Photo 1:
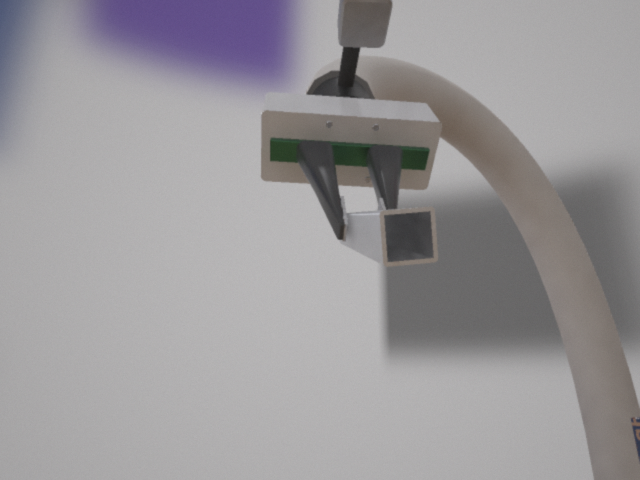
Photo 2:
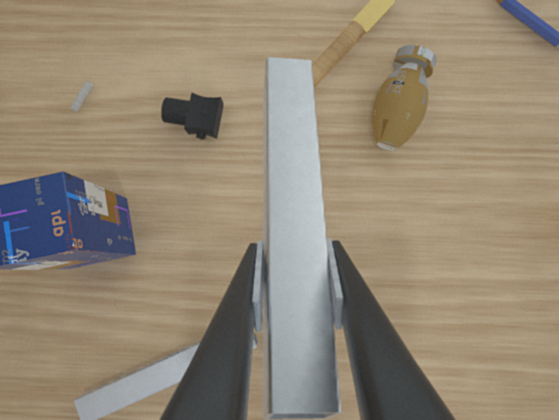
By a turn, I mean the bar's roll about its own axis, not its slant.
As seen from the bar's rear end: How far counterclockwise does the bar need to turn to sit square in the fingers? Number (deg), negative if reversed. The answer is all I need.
7.8

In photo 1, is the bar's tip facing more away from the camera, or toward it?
Toward

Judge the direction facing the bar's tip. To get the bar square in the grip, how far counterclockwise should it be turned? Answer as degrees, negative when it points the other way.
-7.8
